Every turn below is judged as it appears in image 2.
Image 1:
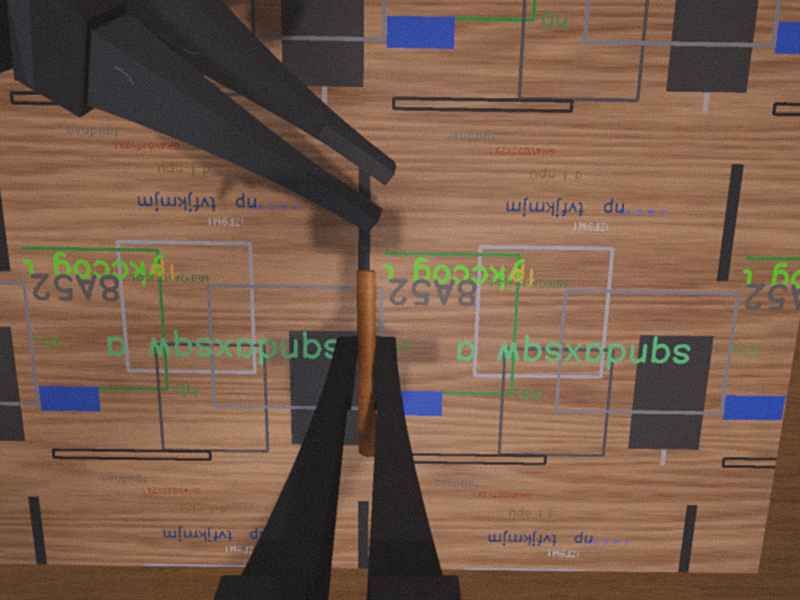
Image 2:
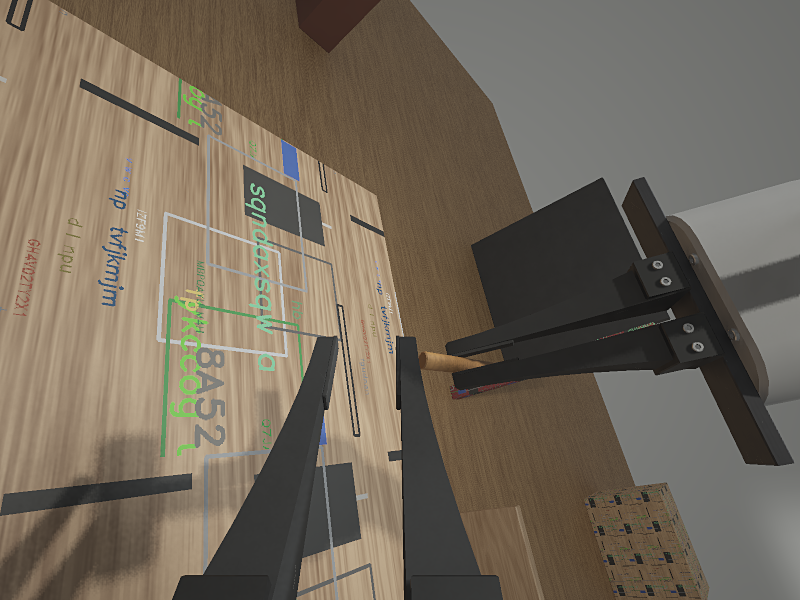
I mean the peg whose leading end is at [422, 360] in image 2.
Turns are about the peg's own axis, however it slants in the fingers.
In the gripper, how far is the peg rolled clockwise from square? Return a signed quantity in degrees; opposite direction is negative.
29

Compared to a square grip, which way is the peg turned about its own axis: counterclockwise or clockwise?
Clockwise
